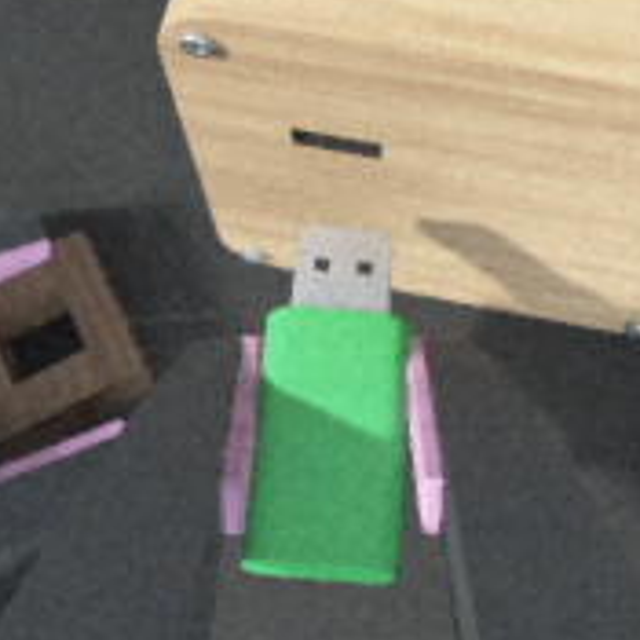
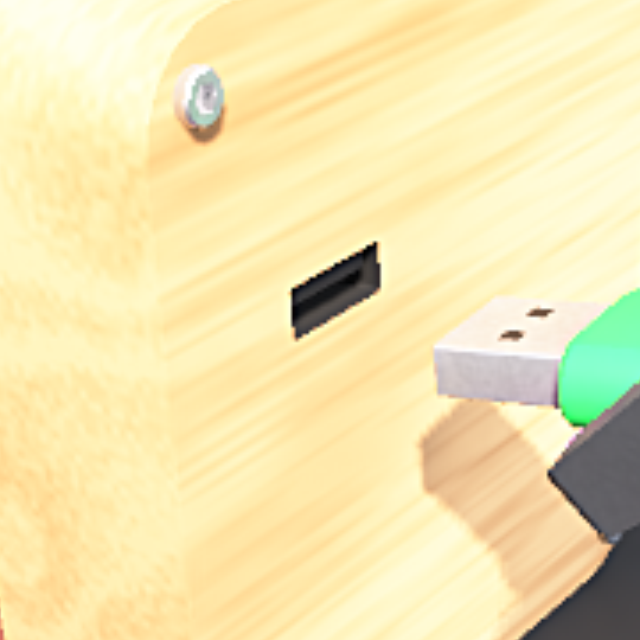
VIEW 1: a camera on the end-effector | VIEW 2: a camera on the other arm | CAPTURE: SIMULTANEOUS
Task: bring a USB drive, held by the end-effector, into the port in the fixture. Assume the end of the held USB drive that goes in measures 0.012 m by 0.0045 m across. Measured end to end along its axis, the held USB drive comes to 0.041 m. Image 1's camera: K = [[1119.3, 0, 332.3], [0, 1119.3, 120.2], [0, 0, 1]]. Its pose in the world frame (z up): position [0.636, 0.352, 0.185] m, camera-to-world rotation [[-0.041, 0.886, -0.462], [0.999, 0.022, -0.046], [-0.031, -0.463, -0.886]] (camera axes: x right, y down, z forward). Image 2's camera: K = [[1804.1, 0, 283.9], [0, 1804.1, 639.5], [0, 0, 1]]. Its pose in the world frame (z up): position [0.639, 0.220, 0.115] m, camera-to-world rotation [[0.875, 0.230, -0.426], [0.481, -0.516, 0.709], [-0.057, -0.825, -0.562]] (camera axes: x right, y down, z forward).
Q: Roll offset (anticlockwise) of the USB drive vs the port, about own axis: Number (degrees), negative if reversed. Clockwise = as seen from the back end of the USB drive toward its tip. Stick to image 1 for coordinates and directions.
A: -1.8

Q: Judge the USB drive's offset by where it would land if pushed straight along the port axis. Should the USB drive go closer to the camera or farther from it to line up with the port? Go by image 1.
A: Closer

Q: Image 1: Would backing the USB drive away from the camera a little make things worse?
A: Yes

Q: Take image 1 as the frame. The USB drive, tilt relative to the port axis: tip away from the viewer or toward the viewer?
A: Away

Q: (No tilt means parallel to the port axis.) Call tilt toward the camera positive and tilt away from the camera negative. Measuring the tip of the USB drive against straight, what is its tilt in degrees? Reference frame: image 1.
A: -7.2°

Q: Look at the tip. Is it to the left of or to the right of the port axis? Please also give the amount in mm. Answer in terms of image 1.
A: Right, 3.9 mm

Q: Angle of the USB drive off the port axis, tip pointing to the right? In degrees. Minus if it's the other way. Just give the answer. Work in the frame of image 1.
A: -6.7

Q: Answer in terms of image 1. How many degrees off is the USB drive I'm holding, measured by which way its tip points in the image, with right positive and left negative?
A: -6.7°
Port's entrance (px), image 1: [336, 143]
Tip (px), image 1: [346, 234]
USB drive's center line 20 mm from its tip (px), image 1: [333, 383]
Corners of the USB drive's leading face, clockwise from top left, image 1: [300, 222], [394, 230], [391, 246], [300, 239]
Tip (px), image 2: [465, 345]
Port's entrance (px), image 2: [336, 290]
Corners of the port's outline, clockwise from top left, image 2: [290, 289], [378, 239], [380, 291], [293, 342]
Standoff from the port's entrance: 10.7 mm
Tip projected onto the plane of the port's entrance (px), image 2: [362, 317]
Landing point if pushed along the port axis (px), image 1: [363, 161]

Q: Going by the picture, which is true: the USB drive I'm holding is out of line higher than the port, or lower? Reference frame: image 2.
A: lower

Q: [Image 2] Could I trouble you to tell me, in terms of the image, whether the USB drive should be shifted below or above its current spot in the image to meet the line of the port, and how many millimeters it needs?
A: Above, 1.6 mm

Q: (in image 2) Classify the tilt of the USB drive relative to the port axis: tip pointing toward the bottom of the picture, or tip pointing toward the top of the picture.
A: Down

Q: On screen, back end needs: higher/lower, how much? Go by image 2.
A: Lower, 9.1°
